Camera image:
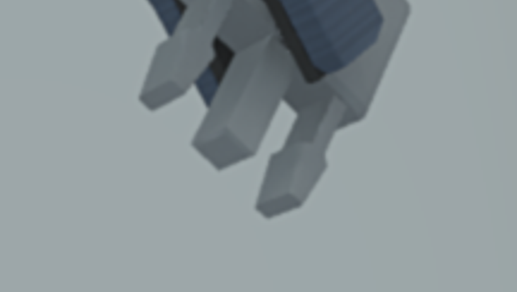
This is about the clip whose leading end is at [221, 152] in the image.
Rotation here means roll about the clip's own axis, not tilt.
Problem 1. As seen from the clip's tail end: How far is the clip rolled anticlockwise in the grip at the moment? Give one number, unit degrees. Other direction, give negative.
-4
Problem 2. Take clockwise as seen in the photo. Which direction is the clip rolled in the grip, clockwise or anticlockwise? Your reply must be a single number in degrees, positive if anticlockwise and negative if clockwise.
4
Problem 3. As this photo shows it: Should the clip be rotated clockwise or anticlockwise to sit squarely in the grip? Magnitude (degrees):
Clockwise, 4°
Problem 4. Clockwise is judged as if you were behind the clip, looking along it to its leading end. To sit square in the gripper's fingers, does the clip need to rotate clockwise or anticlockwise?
Anticlockwise
